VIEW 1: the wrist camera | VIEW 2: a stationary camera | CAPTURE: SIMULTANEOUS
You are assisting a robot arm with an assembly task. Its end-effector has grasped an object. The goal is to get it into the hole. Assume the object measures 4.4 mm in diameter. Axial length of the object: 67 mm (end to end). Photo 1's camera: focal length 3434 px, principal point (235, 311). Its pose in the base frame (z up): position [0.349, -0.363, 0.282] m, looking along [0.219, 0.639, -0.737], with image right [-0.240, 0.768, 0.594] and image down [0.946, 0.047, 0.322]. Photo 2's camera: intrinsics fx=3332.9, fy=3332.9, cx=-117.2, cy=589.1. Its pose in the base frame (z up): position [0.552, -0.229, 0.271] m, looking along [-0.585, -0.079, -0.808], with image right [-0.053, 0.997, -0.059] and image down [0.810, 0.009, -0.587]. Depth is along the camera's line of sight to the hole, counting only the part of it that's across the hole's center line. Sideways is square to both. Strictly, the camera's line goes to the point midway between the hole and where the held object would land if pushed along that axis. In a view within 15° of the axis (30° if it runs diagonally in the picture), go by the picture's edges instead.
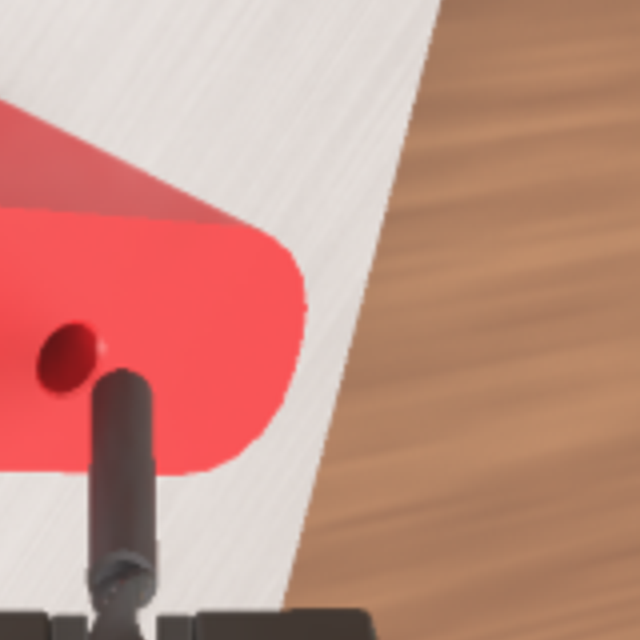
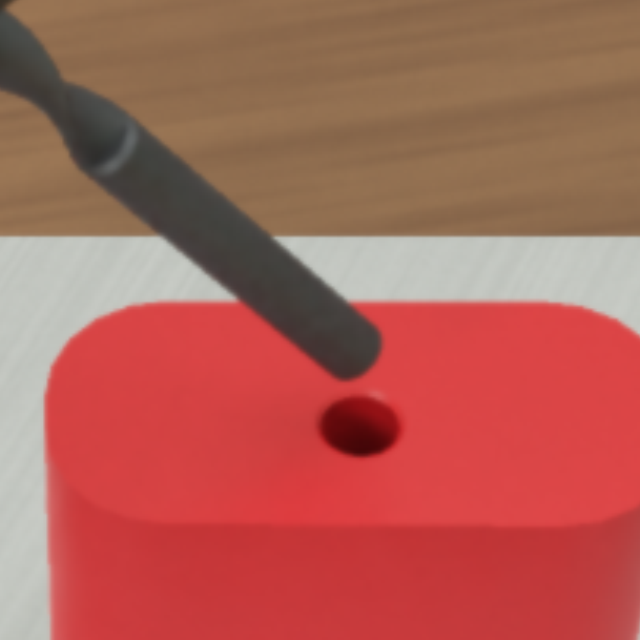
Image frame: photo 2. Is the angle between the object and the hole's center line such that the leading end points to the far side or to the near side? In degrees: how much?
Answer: far side, 13°
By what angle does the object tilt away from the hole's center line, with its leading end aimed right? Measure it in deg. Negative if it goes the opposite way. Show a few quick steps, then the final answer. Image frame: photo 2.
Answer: Leading end at (357, 353)
30 mm back along its center line: (103, 140)
If it were straight, that would be at (385, 25)
The difference has a component of 271.9 px left
At about 16.94 px/mm, that's 271.9 / 16.94 = 16.1 mm
Its rear end leans asin(16.1 / 30) = 32° that way, so its leading end points right
Answer: 32
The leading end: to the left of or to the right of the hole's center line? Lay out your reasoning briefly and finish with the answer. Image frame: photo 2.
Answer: Leading end at (357, 353), hole at (360, 422)
Gap along the axis ≈ 7.4 mm
Pushed straight in, it lands at (350, 423)
Its miss has a component of 9.4 px left
Scale that way ≈ 14.88 px/mm
Offset = 9.4 / 14.88 = 0.6 mm
Answer: left
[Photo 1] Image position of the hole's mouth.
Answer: (70, 359)
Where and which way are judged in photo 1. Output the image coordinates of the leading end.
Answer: (121, 395)
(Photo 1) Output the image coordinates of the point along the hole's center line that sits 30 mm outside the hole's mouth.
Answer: (326, 512)
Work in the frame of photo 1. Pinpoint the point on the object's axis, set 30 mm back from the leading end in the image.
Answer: (122, 585)
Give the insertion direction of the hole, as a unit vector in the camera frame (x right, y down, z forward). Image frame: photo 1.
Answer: [-0.59, -0.32, 0.74]
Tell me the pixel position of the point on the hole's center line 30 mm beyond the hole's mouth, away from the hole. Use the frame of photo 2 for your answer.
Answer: (388, 112)
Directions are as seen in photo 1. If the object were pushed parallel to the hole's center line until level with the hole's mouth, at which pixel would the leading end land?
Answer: (63, 360)
